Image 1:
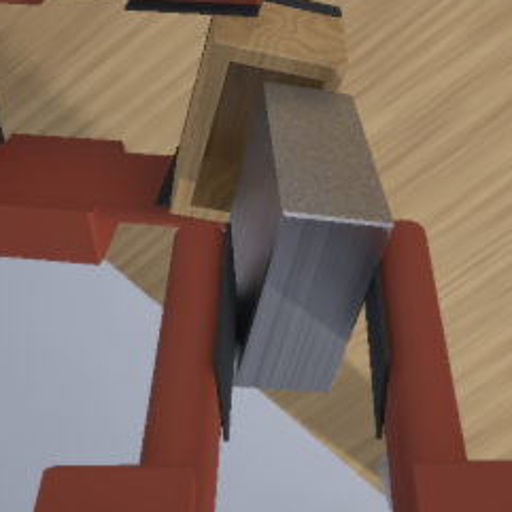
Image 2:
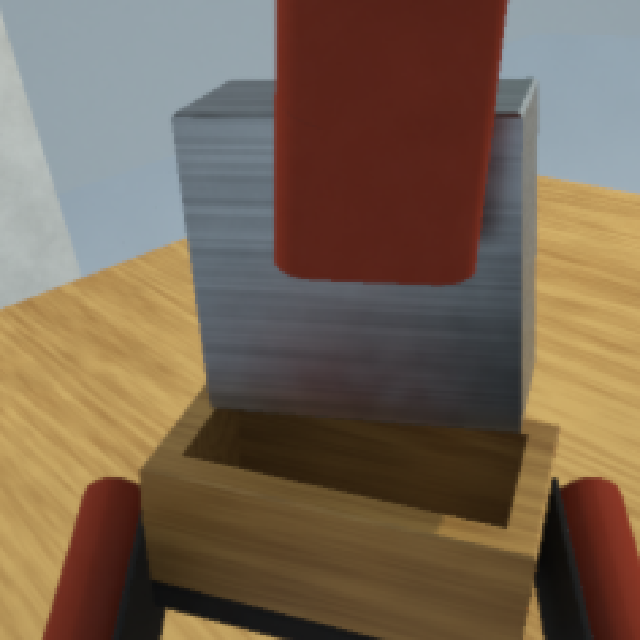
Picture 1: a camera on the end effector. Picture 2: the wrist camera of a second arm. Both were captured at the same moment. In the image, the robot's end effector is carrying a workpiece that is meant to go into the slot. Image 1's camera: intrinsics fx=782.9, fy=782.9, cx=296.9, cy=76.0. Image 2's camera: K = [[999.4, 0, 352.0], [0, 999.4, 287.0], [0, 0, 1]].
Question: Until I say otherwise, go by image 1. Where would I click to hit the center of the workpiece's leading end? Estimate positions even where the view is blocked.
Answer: (284, 168)
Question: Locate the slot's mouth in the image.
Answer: (252, 147)
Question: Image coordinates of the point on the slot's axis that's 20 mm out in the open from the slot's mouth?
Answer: (250, 212)
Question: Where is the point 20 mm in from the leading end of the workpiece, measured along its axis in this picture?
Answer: (294, 228)
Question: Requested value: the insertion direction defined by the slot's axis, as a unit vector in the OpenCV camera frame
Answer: [-0.02, -0.60, 0.80]
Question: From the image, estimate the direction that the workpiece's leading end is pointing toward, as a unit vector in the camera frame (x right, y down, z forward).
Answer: [-0.11, -0.51, 0.85]
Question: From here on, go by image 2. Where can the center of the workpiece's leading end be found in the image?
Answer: (376, 387)
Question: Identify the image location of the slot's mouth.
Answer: (359, 444)
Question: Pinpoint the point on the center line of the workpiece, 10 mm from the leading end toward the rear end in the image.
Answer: (372, 323)
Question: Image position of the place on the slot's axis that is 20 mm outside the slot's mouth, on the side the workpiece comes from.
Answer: (366, 319)
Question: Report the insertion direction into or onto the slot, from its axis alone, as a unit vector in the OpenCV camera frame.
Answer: [-0.04, 0.88, 0.48]
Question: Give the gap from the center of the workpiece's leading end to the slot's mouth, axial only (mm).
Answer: 5 mm
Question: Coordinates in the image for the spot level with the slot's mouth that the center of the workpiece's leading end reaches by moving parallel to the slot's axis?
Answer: (374, 415)
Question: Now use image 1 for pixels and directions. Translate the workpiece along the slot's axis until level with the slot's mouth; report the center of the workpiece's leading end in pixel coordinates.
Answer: (284, 153)
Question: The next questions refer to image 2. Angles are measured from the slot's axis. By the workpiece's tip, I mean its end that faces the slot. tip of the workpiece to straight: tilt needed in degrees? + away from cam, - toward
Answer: +5°
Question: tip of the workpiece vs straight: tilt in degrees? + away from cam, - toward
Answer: -5°
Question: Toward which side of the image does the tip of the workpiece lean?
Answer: Right
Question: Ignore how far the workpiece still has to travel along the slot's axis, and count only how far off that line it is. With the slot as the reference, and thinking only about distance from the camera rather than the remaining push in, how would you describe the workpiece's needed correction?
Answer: Closer to the camera
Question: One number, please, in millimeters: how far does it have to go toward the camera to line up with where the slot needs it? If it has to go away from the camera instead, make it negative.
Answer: +7 mm
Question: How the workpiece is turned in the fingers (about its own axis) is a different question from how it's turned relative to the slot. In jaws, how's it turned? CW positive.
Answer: +14°
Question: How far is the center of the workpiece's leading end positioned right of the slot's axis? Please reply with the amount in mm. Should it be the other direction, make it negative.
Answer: +2
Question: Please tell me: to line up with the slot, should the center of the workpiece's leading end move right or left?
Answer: left
